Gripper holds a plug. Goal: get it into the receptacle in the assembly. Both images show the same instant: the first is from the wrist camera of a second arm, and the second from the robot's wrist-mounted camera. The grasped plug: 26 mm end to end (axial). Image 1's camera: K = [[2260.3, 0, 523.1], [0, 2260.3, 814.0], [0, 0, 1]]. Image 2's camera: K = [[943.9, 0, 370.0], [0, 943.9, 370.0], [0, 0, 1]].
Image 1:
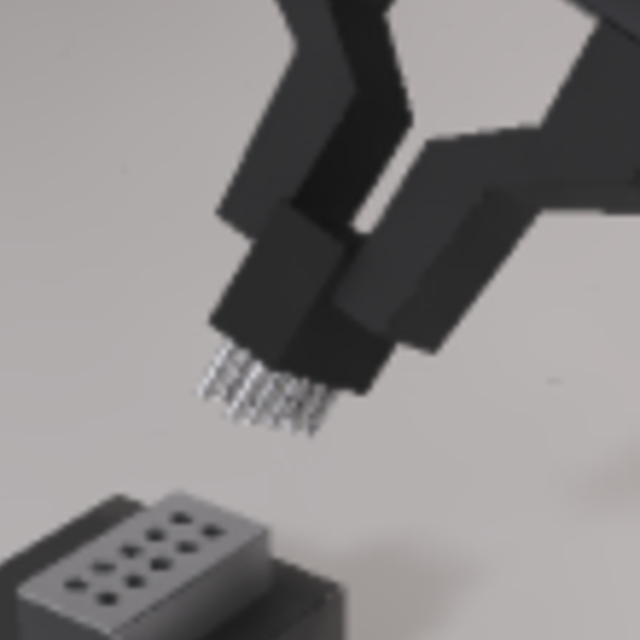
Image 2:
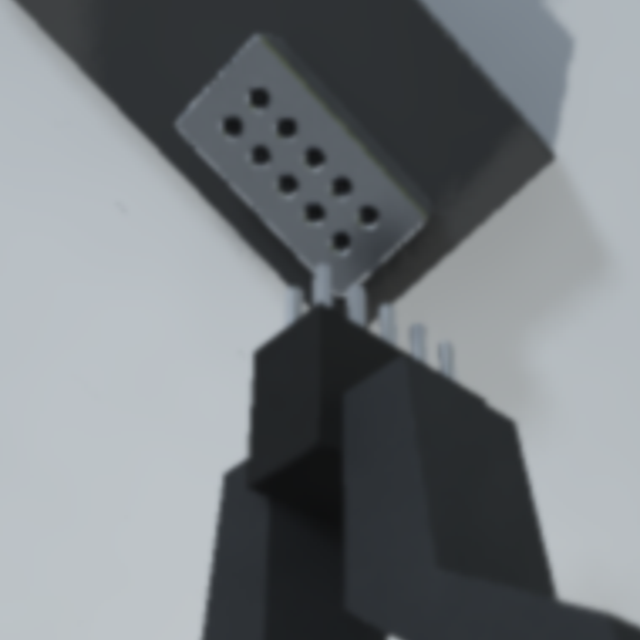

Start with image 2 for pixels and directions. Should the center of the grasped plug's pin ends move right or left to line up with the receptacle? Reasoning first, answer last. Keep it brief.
Leading end at (372, 320), receptacle at (300, 171)
Gap along the axis ≈ 13.0 mm
Pushed straight in, it lands at (388, 294)
Its miss has a component of 86.9 px right
Scale that way ≈ 7.48 px/mm
Offset = 86.9 / 7.48 = 11.6 mm
Final answer: left
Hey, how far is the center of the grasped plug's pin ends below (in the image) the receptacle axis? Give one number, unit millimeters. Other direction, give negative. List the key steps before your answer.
Leading end at (372, 320), receptacle at (300, 171)
Gap along the axis ≈ 13.0 mm
Pushed straight in, it lands at (388, 294)
Its miss has a component of 119.6 px down in the image
Scale that way ≈ 7.55 px/mm
Offset = 119.6 / 7.55 = 15.8 mm
Final answer: 15.8
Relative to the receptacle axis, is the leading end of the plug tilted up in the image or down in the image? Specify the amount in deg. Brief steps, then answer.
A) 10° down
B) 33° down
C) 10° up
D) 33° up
Leading end at (372, 320)
10 mm back along its center line: (375, 387)
If it were straight, that would be at (358, 345)
The difference has a component of 46.4 px down in the image
At about 8.44 px/mm, that's 46.4 / 8.44 = 5.5 mm
Its back end leans asin(5.5 / 10) = 33° that way, so its leading end points up in the image
Final answer: D
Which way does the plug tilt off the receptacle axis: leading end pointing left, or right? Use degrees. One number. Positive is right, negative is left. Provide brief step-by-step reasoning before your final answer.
Leading end at (372, 320)
10 mm back along its center line: (375, 387)
If it were straight, that would be at (358, 345)
The difference has a component of 14.2 px right
At about 8.8 px/mm, that's 14.2 / 8.8 = 1.6 mm
Its back end leans asin(1.6 / 10) = 9° that way, so its leading end points left
Final answer: -9
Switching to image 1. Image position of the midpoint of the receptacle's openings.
(146, 556)
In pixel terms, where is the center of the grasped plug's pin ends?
(256, 414)
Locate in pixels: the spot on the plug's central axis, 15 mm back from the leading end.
(316, 315)
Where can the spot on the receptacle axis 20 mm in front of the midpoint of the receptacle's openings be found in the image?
(138, 416)
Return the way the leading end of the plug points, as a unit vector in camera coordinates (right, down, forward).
[-0.54, 0.80, 0.27]
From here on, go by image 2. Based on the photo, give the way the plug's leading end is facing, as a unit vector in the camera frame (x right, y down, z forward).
[-0.03, -0.79, 0.61]
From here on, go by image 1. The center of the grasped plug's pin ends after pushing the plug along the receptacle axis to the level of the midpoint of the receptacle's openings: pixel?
(257, 502)
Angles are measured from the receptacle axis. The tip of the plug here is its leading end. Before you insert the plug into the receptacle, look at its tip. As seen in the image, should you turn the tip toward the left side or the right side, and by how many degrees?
The right side, 32 degrees
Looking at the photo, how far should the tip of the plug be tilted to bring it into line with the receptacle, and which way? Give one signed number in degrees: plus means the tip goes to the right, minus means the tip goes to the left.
32°
